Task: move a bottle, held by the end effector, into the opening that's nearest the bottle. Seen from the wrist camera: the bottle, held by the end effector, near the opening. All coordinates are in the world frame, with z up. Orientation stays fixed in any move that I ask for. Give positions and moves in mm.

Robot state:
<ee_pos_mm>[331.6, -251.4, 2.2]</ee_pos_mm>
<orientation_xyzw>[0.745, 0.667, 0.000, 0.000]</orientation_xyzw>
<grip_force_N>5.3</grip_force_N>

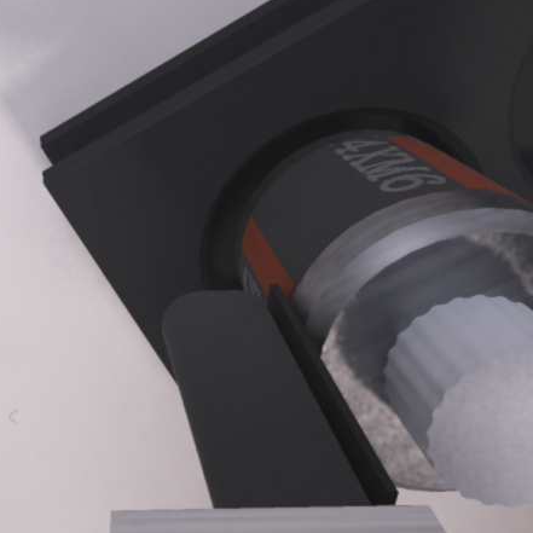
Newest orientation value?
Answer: [0.745, 0.667, 0.000, 0.000]

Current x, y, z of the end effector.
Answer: [331.6, -251.4, 2.2]

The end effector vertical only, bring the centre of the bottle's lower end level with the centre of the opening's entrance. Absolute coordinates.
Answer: [331.6, -251.4, -6.4]
